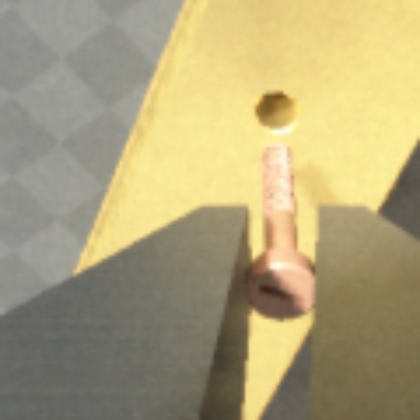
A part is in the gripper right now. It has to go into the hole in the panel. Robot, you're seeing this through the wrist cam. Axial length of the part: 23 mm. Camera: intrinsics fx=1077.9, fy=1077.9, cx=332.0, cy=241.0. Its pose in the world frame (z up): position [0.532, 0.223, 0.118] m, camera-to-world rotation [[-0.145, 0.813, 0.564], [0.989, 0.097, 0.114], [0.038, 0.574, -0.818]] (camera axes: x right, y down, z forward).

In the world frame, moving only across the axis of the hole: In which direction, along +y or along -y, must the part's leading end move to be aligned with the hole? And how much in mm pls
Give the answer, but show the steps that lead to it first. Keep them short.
Move right ≈ 0.0 mm, along [-0.11, 0.99, 0.00]
Move to the far side ≈ -0.8 mm, along [0.99, 0.11, 0.00]
y: 0.0 × 0.99 + -0.8 × 0.11 = -0.1 mm
=> -y, 0.1 mm

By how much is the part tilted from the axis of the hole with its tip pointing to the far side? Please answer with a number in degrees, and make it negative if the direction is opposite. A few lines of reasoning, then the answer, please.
If it were straight, the part would be seen about 30° from end-on
It's seen about 29° from end-on
Its back end leans 30 - 29 = 1° to the near side, so its tip points to the far side
=> 1

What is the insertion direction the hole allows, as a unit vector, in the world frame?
[0.00, 0.00, -1.00]

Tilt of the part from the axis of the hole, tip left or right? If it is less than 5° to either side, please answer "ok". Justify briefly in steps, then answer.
Tip at (276, 155)
20 mm back along its center line: (281, 276)
If it were straight, that would be at (275, 281)
The difference has a component of 6.5 px right
At about 12.41 px/mm, that's 6.5 / 12.41 = 0.5 mm
Its back end leans asin(0.5 / 20) = 1° that way, so its tip points left
=> ok

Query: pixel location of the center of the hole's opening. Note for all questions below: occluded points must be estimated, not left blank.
(277, 112)

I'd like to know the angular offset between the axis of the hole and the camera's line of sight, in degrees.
28°

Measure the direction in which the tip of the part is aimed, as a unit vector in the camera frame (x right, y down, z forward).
[-0.06, -0.55, 0.83]

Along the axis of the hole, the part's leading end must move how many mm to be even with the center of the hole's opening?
7.2 mm

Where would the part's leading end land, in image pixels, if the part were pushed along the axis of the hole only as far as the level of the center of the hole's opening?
(276, 119)
